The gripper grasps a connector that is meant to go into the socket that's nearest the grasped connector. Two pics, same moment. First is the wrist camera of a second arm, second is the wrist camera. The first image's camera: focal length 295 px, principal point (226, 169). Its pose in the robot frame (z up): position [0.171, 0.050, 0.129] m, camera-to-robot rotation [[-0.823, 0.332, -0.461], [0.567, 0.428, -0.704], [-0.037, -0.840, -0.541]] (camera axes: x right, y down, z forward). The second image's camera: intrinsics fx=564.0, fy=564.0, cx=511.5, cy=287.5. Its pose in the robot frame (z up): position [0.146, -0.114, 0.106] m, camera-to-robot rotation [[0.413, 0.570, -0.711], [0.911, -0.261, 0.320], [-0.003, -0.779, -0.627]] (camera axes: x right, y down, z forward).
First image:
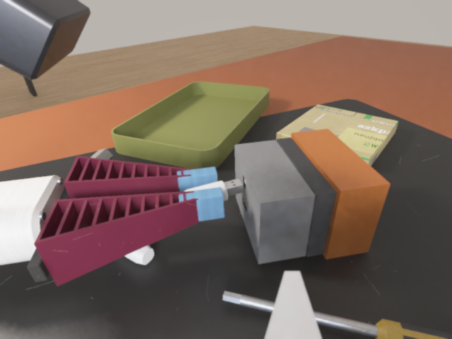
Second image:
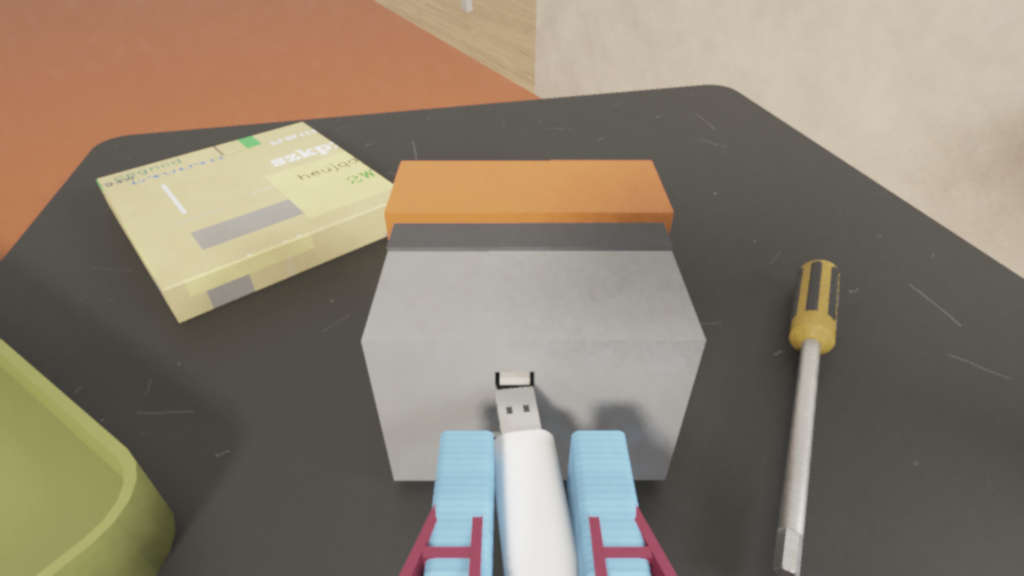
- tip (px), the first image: (241, 185)
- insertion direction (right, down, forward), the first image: [0.98, -0.13, 0.13]
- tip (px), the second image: (514, 397)
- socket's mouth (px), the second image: (514, 384)

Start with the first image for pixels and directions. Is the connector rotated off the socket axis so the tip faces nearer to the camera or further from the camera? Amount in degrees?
4° further

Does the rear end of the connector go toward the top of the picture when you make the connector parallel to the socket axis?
yes
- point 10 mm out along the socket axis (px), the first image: (229, 184)
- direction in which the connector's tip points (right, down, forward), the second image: [-0.13, -0.66, 0.74]
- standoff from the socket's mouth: 1.8 mm
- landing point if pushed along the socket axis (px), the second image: (514, 391)
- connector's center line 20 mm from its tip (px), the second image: (527, 482)

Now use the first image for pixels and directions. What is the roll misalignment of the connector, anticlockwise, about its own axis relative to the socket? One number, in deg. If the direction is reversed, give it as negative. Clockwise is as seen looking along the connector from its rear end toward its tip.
0
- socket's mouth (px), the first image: (244, 182)

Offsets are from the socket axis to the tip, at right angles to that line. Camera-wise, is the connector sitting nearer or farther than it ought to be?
farther

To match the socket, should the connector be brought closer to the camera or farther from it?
Closer
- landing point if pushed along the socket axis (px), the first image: (244, 185)
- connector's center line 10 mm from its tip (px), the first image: (227, 189)
